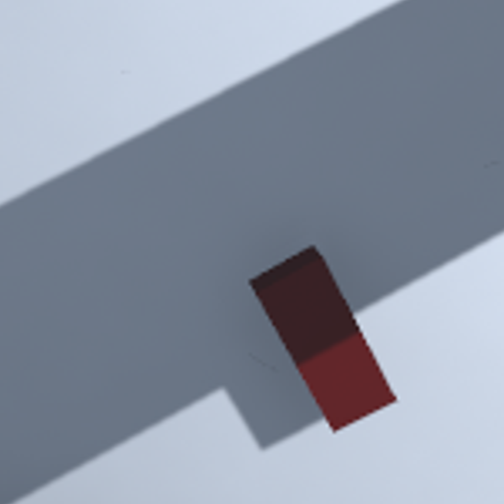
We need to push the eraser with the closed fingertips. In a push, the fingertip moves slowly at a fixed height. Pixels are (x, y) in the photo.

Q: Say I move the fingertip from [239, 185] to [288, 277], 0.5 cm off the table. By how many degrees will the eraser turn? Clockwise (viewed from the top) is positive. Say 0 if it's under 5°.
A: 0
